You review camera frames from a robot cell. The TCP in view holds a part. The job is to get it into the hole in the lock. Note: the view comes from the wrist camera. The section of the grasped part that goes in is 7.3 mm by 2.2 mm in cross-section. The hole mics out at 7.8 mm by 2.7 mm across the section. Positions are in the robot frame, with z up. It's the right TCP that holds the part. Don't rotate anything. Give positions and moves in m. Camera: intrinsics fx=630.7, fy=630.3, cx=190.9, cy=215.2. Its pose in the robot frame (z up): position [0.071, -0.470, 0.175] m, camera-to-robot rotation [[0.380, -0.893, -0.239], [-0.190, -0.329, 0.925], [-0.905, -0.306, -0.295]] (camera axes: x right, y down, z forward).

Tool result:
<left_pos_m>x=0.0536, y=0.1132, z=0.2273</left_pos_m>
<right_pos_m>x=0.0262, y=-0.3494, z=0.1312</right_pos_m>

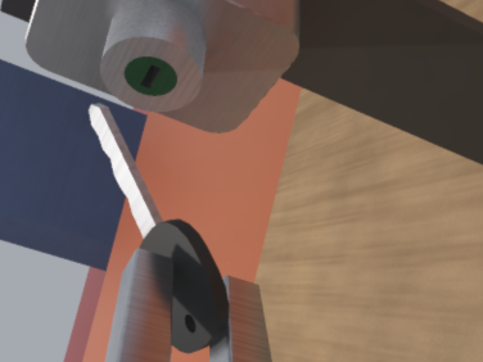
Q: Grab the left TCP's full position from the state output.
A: x=0.0536, y=0.1132, z=0.2273

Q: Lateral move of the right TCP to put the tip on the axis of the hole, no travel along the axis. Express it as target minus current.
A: x=0.0019, y=-0.0016, z=-0.0112
